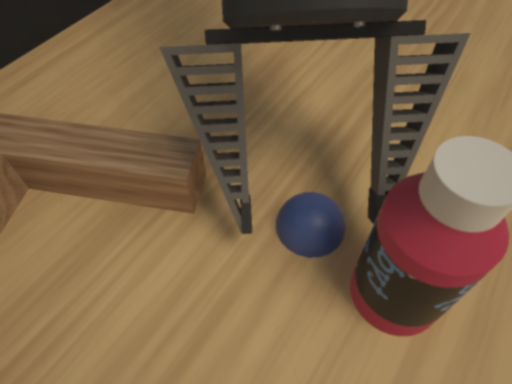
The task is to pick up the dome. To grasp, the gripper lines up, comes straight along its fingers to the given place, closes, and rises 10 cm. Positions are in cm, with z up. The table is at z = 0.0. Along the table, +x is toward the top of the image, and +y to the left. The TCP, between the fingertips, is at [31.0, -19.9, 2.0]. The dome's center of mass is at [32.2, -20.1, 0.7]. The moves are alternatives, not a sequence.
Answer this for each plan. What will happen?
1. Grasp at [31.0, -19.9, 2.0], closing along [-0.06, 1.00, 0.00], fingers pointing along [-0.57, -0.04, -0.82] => It slips out as the fingers close.
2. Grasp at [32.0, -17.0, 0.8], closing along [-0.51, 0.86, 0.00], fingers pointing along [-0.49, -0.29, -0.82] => A finger hits the dome on the way in.
